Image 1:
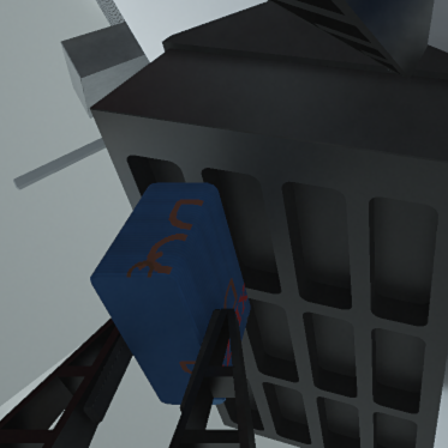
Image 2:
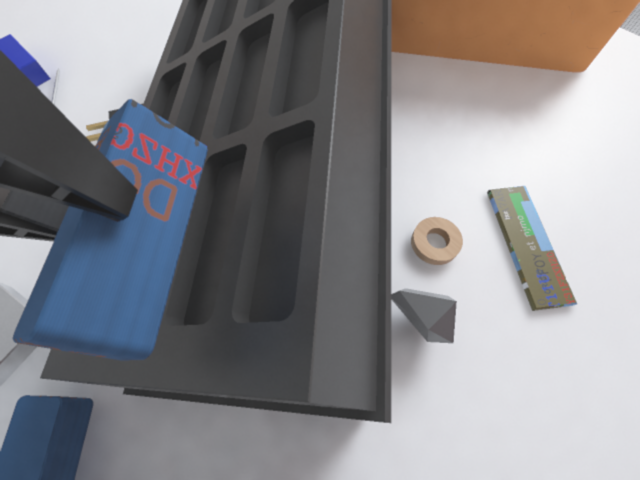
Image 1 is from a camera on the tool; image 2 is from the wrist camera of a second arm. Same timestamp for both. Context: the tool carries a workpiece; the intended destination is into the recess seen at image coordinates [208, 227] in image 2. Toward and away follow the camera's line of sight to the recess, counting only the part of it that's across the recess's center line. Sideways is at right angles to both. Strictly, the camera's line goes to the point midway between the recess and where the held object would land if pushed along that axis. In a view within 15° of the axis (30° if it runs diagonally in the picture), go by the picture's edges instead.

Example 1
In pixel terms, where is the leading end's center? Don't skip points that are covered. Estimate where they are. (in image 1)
(205, 253)

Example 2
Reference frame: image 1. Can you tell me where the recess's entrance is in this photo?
(244, 237)

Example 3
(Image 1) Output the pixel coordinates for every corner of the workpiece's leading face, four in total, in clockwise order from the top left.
(148, 182), (215, 182), (250, 309), (198, 309)

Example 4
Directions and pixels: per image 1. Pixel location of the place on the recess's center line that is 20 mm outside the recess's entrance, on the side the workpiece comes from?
(206, 307)

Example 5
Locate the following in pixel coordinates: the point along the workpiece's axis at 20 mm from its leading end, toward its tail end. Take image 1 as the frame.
(169, 342)

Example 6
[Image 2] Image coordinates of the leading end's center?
(167, 244)

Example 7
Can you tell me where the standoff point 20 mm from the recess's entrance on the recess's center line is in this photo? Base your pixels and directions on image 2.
(151, 193)

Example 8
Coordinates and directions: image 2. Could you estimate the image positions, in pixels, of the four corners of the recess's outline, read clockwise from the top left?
(206, 156), (248, 141), (210, 324), (162, 326)

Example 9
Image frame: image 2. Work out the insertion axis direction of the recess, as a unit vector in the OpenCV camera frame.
[0.51, 0.40, 0.76]

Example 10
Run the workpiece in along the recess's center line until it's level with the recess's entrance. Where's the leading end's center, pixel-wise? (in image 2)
(205, 263)

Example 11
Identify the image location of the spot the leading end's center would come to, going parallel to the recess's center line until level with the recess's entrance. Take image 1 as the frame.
(231, 210)

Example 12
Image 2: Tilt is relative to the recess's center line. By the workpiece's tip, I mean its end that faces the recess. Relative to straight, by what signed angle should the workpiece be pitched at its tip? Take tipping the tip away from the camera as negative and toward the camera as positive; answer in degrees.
-10.1°

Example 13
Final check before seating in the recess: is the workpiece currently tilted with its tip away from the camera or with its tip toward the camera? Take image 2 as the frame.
It is tilted with its tip 10.1° toward the camera.

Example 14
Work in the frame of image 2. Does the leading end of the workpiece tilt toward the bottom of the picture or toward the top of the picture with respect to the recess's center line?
up

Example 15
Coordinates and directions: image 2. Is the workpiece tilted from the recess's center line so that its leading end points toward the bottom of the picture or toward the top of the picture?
up

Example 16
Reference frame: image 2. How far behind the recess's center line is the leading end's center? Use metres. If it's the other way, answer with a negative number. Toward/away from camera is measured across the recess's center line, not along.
-0.007

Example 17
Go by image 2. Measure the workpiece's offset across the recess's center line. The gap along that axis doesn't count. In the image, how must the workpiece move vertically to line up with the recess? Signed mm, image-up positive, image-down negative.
+9 mm

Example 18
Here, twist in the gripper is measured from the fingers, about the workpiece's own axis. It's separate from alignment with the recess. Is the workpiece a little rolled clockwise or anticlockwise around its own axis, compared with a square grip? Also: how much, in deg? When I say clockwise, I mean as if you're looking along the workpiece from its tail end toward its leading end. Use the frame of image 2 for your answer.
0.0°
